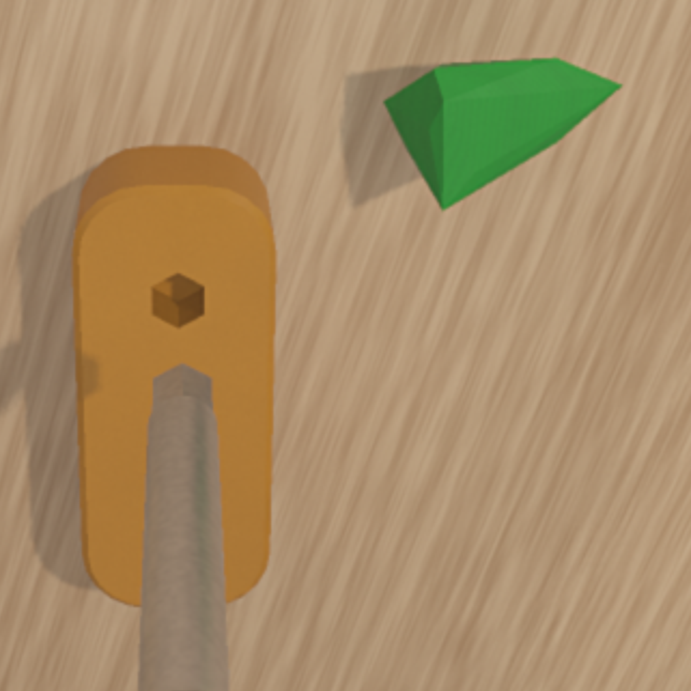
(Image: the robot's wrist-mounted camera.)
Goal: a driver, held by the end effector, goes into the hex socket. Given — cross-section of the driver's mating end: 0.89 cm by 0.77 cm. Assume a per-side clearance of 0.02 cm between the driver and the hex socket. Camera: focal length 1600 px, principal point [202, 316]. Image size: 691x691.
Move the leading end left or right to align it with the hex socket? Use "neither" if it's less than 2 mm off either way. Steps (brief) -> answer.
Leading end at [182, 391], hex socket at [178, 300]
Gap along the axis ≈ 31.8 mm
Pushed straight in, it lands at [182, 297]
Its miss has a component of 3.8 px right
Scale that way ≈ 6.59 px/mm
Offset = 3.8 / 6.59 = 0.6 mm
Final answer: neither
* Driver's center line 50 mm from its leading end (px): [183, 607]
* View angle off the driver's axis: 27 deg
